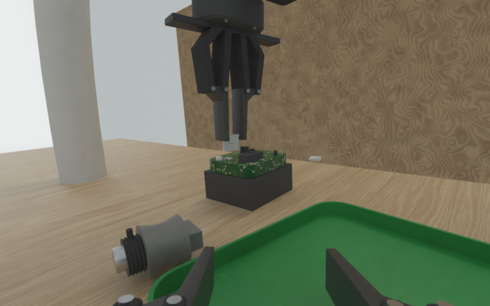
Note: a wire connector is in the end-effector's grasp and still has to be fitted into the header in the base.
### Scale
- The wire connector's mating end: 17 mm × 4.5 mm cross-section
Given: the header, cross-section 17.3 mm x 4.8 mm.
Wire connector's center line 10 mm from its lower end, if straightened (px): [230, 141]
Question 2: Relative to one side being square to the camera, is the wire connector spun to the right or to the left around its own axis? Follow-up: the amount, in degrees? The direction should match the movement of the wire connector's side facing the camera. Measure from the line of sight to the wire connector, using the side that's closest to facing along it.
Can't tell exactly from this view: somewhere between 3 deg right and 34 deg right. I'd look again from closer, or from another side.
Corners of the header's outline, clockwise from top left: [243, 153], [254, 151], [257, 151], [247, 154]
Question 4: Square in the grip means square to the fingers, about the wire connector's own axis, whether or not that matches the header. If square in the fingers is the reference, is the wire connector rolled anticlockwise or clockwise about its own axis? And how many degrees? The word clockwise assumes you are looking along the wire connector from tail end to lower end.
Can't tell exactly from this view: somewhere between 32 deg clockwise and 0 deg. A closer look or another angle would help.
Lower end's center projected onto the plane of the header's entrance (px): [230, 151]
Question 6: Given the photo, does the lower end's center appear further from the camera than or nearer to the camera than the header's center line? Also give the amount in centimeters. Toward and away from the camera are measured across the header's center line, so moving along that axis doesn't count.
Can't tell exactly from this view: probably between 1.00 cm further and 3.30 cm further. I'd look again from closer, or from another side.
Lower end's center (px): [230, 150]
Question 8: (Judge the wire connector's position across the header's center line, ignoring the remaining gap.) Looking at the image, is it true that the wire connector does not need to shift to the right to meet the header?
No
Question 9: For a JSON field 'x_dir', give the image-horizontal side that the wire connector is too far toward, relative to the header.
left
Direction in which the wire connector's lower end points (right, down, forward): [0.01, 0.99, 0.15]
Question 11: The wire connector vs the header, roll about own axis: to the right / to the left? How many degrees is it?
Hard to tell from this view: somewhere between 55 deg left and 24 deg left. A closer look or another angle would help.
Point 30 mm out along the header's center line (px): [249, 124]
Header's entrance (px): [250, 152]
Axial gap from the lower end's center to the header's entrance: 0.06 cm
